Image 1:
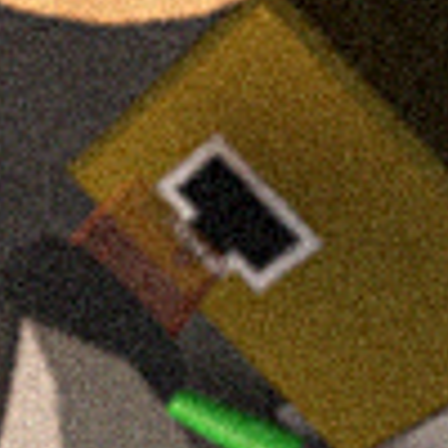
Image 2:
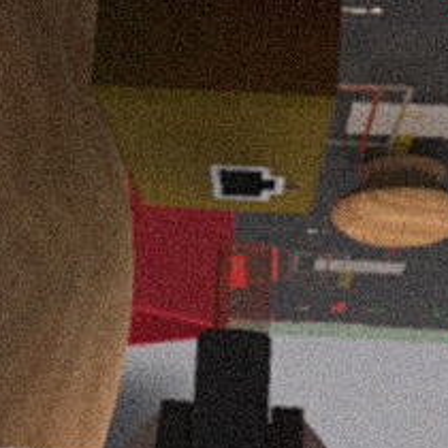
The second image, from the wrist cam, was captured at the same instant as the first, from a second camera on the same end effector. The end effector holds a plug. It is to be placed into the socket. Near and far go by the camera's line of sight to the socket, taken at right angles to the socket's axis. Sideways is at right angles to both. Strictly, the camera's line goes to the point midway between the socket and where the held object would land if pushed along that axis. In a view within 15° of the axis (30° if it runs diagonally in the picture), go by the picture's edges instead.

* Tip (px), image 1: (163, 234)
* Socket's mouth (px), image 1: (237, 214)
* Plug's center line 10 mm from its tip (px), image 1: (117, 292)
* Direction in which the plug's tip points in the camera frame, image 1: [0.47, -0.54, 0.70]
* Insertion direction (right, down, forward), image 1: [0.48, -0.52, 0.71]
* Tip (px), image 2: (239, 250)
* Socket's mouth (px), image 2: (241, 183)
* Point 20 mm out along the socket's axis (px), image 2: (233, 304)
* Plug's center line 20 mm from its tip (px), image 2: (233, 368)
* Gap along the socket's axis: 9.9 mm
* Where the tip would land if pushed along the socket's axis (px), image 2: (243, 192)
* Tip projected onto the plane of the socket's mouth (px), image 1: (205, 184)

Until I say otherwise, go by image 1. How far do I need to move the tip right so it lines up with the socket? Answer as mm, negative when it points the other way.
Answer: 4.2

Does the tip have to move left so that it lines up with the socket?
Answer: No

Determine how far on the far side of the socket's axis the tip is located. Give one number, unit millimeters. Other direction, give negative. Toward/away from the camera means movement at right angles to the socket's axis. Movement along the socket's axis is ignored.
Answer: -0.4
